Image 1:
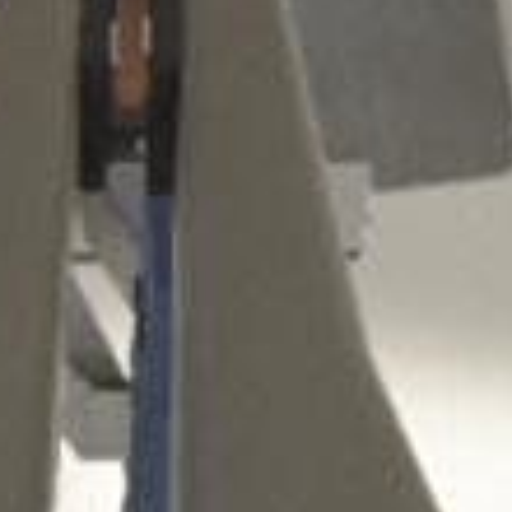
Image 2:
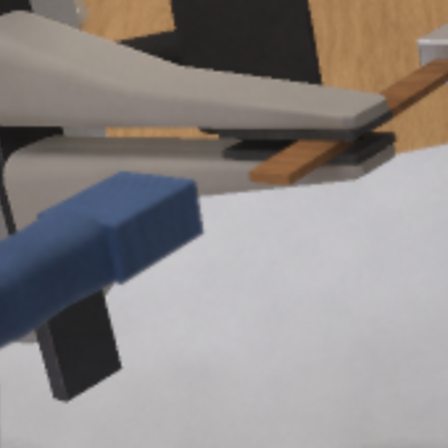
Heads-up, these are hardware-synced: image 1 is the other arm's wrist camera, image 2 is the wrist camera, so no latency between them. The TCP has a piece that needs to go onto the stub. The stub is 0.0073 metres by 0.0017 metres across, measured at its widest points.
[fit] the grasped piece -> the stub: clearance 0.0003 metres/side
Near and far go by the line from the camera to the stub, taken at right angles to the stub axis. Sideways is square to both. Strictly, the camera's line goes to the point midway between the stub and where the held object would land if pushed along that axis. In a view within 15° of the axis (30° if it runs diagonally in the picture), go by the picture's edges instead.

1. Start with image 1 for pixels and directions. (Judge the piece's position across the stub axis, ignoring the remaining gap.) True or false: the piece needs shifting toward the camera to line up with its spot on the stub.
True
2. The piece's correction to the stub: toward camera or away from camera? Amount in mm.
Toward camera, 2.1 mm.
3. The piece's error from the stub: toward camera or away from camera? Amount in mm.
Away from camera, 2.1 mm.
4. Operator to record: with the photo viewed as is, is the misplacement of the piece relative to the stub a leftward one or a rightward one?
Rightward
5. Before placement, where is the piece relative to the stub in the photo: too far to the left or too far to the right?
It's too far to the right.
